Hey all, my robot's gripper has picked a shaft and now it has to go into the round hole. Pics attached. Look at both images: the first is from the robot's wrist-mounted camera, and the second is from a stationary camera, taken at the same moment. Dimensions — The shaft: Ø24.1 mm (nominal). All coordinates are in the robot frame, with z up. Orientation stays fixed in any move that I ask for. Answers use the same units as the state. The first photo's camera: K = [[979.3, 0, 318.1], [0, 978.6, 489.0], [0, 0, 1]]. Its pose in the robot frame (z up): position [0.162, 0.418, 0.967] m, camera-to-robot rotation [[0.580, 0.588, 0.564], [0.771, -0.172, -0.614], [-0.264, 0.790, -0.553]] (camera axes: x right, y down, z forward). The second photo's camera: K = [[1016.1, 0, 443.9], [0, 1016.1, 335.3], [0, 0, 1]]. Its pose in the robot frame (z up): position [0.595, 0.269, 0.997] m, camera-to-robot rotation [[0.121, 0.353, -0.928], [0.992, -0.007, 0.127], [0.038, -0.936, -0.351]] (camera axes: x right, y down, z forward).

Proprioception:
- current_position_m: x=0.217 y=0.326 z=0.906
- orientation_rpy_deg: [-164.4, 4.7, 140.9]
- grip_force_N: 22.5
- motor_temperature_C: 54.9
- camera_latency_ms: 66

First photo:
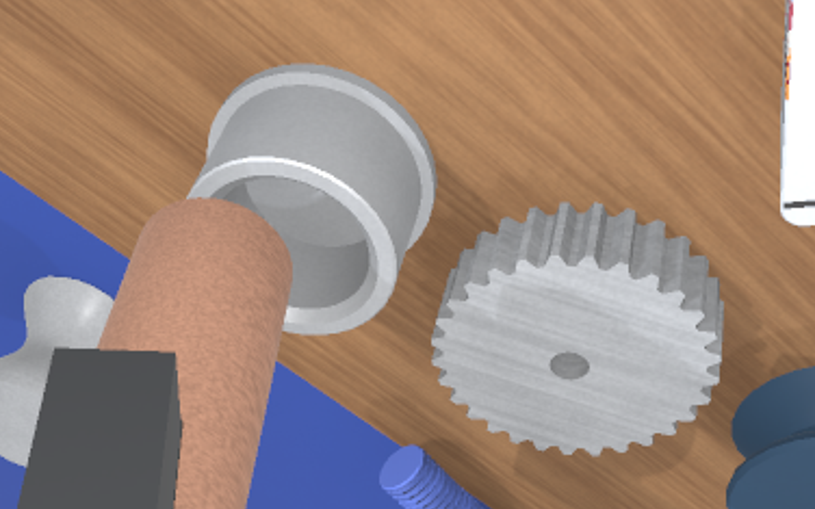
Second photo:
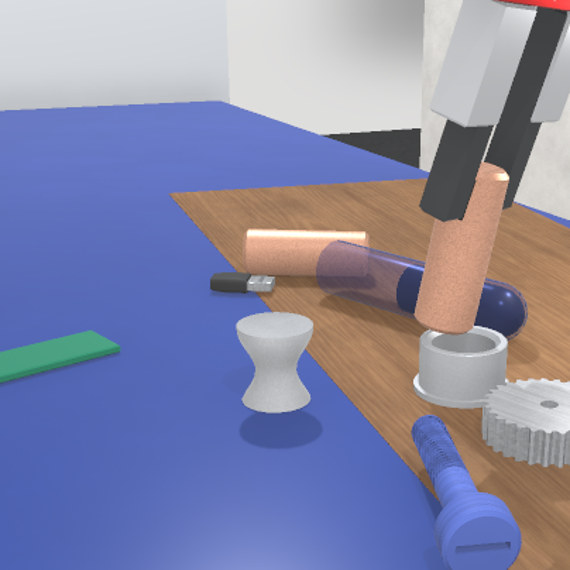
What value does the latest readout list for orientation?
[-164.4, 4.7, 140.9]
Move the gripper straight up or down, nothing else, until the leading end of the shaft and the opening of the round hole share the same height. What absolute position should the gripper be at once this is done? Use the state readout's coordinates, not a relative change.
x=0.217 y=0.326 z=0.902
